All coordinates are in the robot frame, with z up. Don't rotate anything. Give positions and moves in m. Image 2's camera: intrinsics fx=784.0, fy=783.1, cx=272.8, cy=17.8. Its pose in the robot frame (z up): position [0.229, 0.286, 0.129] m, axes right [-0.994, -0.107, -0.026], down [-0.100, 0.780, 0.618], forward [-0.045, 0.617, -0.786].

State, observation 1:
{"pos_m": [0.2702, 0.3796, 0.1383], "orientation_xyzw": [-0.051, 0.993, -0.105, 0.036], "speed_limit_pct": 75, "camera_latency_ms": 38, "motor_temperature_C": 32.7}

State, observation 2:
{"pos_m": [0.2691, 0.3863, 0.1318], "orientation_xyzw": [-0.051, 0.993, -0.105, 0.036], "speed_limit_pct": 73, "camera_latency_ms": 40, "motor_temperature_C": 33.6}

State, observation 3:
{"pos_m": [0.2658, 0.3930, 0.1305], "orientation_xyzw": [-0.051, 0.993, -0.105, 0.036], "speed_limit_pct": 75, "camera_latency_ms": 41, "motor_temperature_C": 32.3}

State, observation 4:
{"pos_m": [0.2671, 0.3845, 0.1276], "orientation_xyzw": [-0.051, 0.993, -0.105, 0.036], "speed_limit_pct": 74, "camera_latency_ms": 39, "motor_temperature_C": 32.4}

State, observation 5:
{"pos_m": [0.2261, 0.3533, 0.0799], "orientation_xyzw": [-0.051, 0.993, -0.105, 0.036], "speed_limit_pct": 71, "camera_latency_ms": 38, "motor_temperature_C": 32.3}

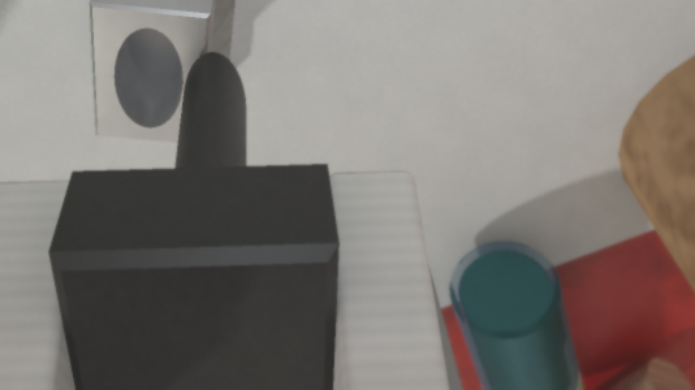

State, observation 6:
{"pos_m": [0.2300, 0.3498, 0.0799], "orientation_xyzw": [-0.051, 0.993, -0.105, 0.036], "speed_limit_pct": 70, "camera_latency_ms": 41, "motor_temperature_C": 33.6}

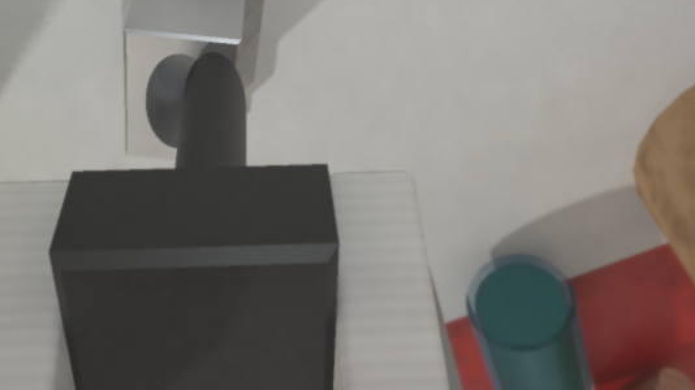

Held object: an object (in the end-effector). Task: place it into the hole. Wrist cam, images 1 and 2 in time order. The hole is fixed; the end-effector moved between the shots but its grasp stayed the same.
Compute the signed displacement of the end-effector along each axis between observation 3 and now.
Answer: [-0.0358, -0.0432, -0.0506]
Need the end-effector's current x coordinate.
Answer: 0.2300
